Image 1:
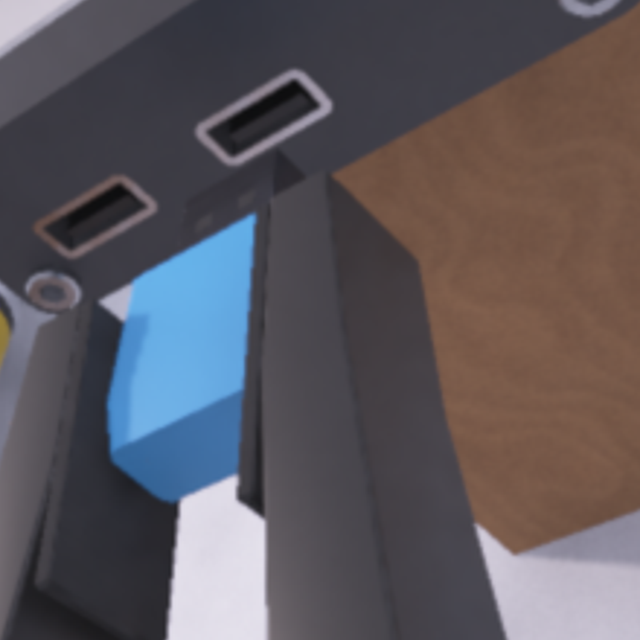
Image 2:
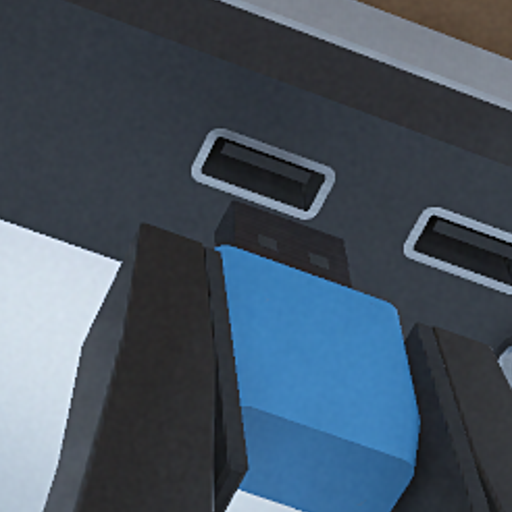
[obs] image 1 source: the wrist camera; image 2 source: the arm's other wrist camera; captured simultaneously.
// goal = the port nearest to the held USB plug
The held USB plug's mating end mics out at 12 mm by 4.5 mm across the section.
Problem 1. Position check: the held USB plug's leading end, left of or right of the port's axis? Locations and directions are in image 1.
left
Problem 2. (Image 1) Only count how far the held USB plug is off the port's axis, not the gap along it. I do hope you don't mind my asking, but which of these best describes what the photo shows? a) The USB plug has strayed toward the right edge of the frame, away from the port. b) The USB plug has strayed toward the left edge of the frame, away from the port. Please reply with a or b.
b
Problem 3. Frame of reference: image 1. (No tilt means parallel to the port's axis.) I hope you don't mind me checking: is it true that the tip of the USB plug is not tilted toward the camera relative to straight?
Yes
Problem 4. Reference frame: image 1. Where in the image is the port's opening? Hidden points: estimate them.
(262, 118)
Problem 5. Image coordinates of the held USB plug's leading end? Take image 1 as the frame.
(245, 188)
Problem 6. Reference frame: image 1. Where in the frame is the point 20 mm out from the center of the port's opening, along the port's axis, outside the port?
(251, 255)
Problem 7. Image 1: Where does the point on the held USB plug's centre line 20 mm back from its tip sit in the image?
(224, 332)
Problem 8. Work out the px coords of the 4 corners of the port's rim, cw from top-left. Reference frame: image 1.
(203, 131), (295, 76), (324, 106), (232, 159)
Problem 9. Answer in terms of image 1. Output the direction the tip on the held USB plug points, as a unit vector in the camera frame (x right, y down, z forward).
[0.08, -0.71, 0.70]
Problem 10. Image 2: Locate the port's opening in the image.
(263, 174)
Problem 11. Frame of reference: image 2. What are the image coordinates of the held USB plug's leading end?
(279, 235)
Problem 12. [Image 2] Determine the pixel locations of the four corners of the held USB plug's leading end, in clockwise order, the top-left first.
(232, 197), (345, 238), (325, 273), (213, 233)
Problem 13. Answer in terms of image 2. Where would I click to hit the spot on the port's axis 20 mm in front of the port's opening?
(280, 281)
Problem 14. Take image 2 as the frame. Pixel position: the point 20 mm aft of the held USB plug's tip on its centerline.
(294, 365)
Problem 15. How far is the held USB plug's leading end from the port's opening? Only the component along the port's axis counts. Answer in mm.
10.5 mm
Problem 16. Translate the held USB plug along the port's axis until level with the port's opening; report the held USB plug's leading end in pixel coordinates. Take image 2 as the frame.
(270, 182)
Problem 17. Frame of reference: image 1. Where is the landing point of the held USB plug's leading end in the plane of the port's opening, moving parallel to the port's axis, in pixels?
(251, 119)
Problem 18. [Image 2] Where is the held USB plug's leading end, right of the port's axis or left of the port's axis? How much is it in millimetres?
0.6 mm right
